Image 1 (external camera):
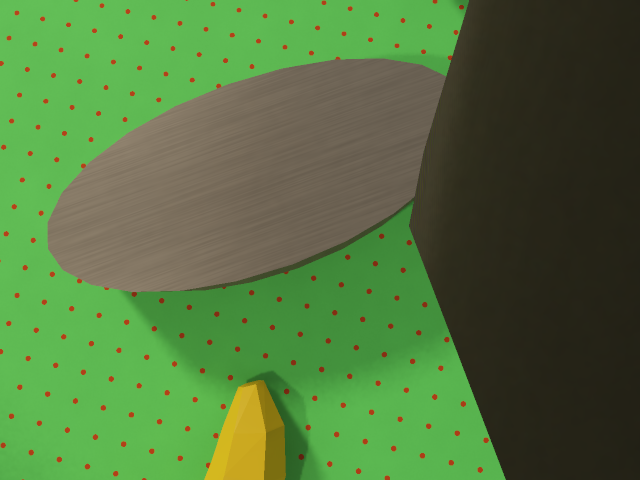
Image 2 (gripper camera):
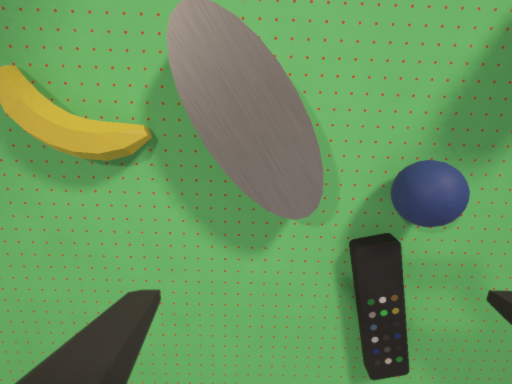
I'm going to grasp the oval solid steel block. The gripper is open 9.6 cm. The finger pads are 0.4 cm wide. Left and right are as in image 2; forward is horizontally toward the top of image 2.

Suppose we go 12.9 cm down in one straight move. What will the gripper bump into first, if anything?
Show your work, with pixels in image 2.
Path of the gripper's tip: (325, 294) to (281, 184)
Height above the table: 19.3 cm to 6.4 cm
Nothing is in the way.
Answer: Nothing
